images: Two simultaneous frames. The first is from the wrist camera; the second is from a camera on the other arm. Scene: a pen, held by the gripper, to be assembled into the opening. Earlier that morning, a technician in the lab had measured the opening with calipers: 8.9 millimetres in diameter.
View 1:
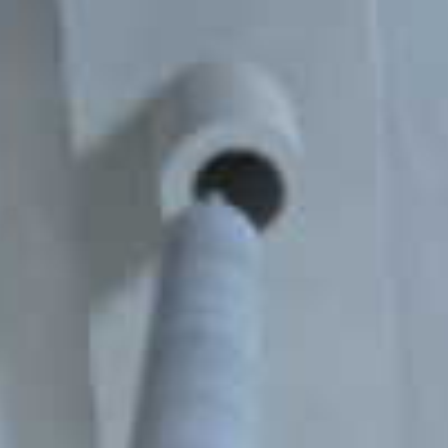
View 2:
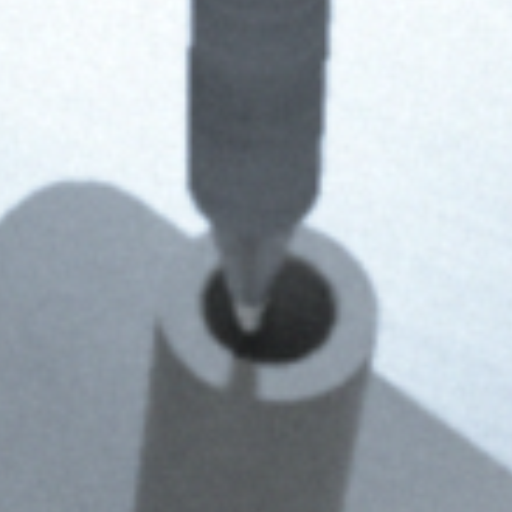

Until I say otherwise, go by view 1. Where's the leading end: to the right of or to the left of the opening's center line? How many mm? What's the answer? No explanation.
Left, 2.2 mm
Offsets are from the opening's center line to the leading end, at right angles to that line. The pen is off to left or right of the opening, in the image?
Left
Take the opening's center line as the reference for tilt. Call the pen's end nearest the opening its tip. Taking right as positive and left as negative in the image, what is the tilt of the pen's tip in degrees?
4°
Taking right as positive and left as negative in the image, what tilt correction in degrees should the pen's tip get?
-4°
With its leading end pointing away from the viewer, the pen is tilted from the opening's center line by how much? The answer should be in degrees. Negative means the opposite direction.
2
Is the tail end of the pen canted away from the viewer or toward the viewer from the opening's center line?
Toward
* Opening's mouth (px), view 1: (237, 194)
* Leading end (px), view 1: (214, 197)
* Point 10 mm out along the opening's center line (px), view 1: (244, 225)
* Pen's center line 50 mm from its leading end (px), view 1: (199, 382)
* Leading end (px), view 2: (248, 325)
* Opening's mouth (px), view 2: (269, 307)
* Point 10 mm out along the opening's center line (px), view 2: (282, 219)
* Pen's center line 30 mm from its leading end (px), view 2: (258, 58)
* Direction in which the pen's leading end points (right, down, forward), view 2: [0.03, 0.62, 0.78]
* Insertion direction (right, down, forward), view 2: [-0.04, 0.65, 0.76]
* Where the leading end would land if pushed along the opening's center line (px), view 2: (248, 327)
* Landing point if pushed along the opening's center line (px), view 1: (214, 197)
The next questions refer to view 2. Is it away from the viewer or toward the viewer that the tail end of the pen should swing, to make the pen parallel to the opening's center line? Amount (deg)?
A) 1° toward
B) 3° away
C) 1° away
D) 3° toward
B
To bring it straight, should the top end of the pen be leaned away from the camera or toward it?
Lean it 3 degrees away from the camera.
